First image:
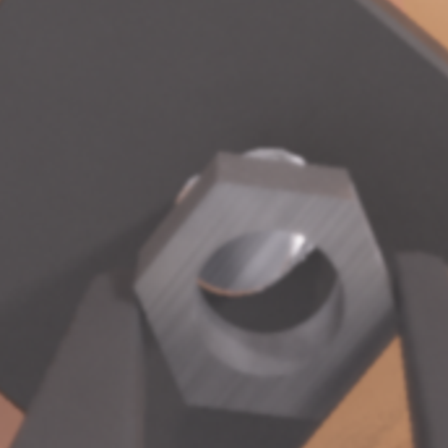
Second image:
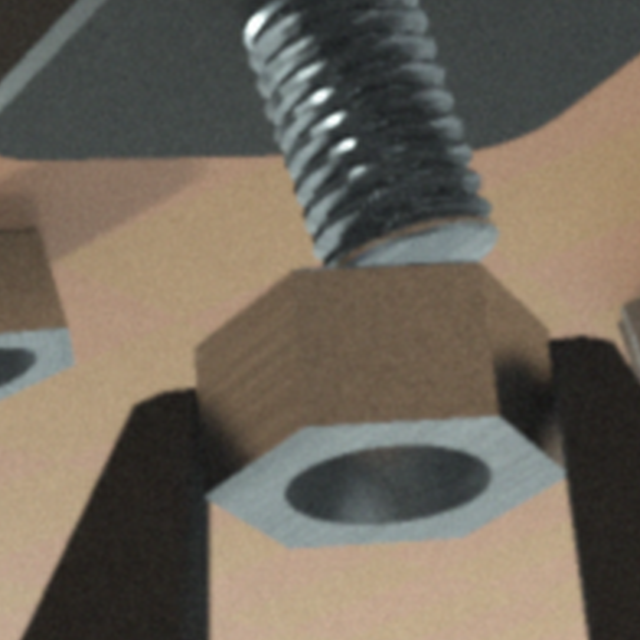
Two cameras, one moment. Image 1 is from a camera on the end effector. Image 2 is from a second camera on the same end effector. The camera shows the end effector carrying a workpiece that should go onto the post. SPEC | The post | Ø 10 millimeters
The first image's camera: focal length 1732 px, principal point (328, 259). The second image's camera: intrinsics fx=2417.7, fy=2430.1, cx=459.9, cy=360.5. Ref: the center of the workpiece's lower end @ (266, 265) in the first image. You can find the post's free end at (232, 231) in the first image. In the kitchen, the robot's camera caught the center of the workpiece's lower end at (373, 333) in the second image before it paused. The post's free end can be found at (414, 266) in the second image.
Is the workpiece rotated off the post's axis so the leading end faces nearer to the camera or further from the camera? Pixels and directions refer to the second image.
Further
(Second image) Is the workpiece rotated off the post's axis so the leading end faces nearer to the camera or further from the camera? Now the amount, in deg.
10 deg further
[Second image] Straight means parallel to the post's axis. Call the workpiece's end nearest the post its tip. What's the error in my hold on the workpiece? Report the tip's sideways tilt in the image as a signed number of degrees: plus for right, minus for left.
11°
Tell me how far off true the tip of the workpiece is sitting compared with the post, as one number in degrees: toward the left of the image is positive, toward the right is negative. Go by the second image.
-11°
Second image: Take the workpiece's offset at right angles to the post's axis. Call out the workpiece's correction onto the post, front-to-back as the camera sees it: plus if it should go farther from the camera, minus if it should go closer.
+2 mm
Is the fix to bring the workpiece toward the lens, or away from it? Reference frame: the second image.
Away from the lens, 2 mm.
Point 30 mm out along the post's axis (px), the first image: (123, 299)
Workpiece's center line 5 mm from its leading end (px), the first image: (267, 287)
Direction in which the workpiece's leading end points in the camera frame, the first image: [-0.05, -0.30, 0.95]
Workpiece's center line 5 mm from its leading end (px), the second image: (382, 422)
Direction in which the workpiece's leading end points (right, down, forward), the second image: [-0.11, -0.90, 0.41]
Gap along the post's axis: 3 mm
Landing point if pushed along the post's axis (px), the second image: (353, 273)
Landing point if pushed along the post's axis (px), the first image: (275, 259)
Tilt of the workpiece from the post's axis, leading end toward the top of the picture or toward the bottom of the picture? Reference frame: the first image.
Up
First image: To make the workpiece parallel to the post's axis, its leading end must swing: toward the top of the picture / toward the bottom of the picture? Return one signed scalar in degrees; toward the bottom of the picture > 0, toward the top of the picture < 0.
9
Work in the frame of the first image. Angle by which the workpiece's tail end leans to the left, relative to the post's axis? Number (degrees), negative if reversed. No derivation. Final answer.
-12
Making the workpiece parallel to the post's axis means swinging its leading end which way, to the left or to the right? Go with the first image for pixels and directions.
Right
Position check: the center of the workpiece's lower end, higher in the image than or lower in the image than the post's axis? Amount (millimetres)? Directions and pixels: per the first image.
2 mm lower
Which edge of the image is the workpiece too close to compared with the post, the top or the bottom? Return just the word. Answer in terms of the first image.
bottom
